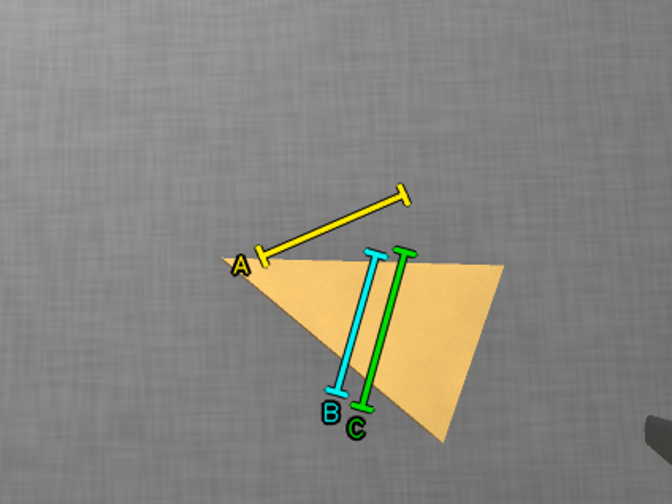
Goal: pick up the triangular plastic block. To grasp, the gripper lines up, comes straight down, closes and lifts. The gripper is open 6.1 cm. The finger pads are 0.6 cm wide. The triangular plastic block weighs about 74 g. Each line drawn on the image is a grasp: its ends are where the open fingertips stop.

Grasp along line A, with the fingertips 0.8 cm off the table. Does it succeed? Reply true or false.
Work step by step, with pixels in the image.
Open fingertips: [262, 256] and [403, 194]
Way in: a finger hits the triangular plastic block at [257, 258].
Answer: false
